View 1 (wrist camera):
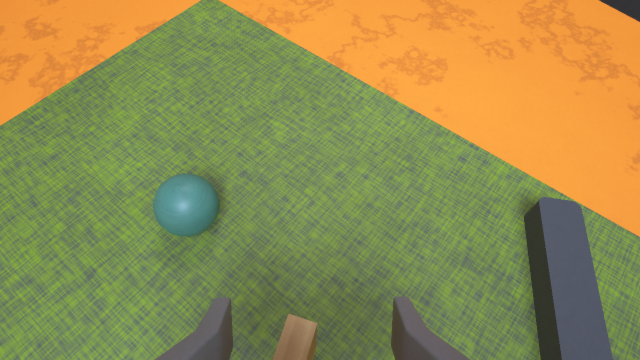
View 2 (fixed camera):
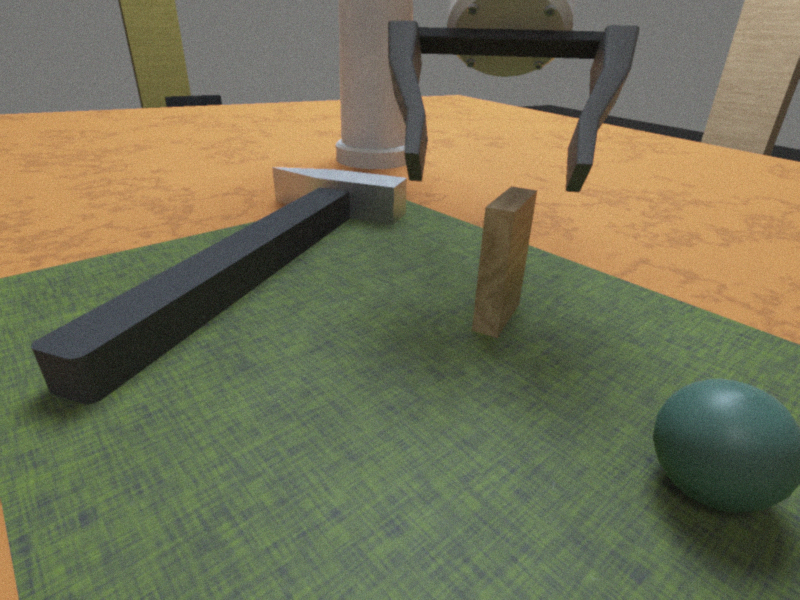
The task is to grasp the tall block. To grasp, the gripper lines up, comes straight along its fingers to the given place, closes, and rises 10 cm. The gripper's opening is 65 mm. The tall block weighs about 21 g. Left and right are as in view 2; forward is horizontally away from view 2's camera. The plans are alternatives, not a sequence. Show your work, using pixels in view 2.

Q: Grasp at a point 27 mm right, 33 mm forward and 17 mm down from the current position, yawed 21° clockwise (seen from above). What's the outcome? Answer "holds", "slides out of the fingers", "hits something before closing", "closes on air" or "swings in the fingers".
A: Open fingertips: (474, 181) and (597, 202)
Their height above the table: 63 mm
Way in: clear.
Between the pads: nothing. They close 2 mm short of it.
Answer: closes on air

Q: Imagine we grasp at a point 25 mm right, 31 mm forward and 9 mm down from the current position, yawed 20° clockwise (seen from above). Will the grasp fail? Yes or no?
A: Open fingertips: (471, 166) and (599, 186)
Their height above the table: 71 mm
Way in: clear.
Between the pads: nothing. They close 6 mm short of it.
Answer: Yes
